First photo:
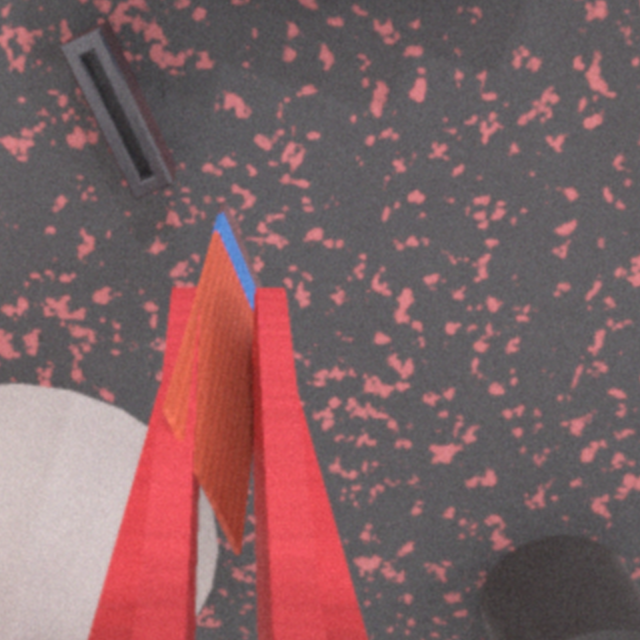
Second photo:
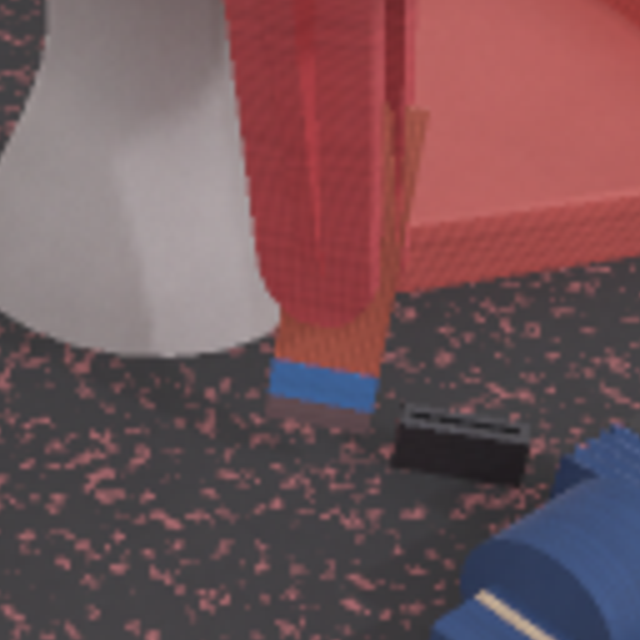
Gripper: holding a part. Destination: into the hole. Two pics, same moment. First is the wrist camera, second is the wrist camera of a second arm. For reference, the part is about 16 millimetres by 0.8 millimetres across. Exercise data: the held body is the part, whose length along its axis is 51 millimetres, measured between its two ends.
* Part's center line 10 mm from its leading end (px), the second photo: (326, 367)
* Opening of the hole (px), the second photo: (466, 421)
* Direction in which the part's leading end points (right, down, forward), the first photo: [0.10, -0.48, 0.87]
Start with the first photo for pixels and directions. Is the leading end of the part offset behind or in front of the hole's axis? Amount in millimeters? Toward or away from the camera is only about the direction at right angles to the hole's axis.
15.5 mm behind
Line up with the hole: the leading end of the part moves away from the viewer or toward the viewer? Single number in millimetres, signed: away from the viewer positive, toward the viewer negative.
-15.5
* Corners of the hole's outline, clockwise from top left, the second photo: (413, 409), (519, 427), (519, 433), (413, 416)
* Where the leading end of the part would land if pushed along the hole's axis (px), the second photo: (316, 425)
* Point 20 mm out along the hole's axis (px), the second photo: (492, 313)
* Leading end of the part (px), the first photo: (246, 257)
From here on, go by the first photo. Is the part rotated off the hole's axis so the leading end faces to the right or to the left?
Right
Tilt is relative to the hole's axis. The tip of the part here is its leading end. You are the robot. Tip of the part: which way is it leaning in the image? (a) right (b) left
a
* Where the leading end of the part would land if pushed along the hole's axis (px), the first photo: (246, 256)
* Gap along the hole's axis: 0.2 mm
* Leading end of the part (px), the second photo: (316, 424)
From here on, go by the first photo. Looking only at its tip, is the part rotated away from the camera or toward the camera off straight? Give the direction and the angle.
Toward the camera, 3°
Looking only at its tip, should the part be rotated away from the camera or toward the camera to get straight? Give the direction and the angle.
Away from the camera, 3°
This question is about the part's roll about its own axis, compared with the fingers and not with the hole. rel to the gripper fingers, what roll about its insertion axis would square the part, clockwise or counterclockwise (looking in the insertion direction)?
clockwise
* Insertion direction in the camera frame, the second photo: [-0.13, 0.75, 0.65]
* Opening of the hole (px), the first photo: (117, 118)
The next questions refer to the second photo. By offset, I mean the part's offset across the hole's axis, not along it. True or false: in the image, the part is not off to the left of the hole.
False
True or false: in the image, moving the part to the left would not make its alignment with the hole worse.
False
